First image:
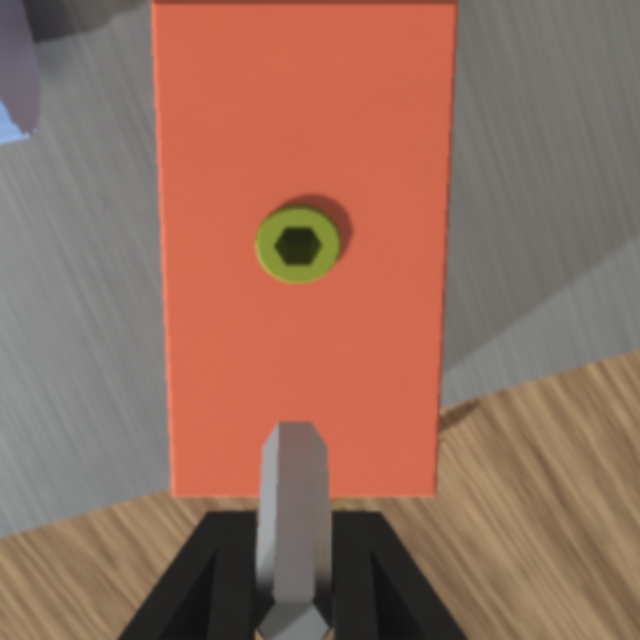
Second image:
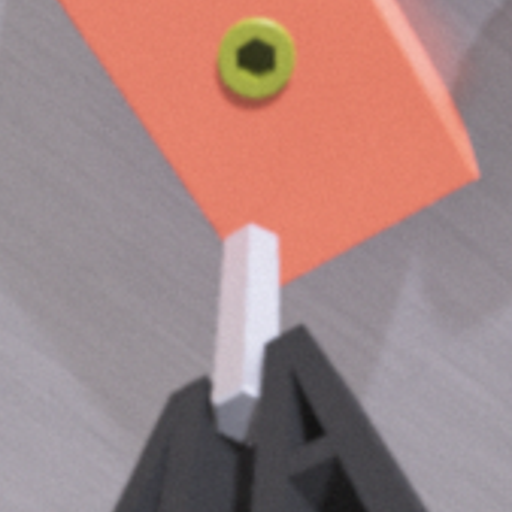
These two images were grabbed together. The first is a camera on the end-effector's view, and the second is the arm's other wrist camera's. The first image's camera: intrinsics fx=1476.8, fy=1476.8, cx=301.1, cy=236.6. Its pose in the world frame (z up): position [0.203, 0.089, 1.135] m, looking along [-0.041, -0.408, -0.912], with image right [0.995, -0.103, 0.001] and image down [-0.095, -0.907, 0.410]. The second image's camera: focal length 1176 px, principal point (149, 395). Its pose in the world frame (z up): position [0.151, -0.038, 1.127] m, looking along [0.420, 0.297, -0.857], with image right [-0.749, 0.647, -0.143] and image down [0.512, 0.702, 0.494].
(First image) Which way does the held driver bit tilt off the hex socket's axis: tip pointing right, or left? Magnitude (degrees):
0°
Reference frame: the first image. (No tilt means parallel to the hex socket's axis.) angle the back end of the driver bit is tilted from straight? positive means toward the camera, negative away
+5°
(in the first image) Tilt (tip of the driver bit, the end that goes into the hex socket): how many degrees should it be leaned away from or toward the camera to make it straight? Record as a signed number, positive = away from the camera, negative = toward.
-5°
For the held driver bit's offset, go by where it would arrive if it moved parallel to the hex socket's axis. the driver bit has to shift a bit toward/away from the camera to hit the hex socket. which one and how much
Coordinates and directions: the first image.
away, 7.1 mm
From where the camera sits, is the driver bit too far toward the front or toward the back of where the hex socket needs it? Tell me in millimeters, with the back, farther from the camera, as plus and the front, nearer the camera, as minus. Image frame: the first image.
-7.1 mm
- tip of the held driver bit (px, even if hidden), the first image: (295, 444)
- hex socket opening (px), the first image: (298, 246)
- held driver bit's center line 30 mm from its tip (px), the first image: (294, 593)
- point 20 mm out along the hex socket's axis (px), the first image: (298, 304)
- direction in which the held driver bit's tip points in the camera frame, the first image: [0.00, -0.32, 0.95]
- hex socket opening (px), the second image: (255, 59)
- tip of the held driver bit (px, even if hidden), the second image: (251, 249)
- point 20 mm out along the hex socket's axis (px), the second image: (247, 92)
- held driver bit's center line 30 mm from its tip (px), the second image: (246, 385)
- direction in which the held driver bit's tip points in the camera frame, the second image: [0.09, -0.56, 0.82]
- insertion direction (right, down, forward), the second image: [0.14, -0.49, 0.86]
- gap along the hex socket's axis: 68.9 mm
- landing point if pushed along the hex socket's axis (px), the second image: (279, 93)
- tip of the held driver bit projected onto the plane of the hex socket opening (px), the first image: (296, 204)
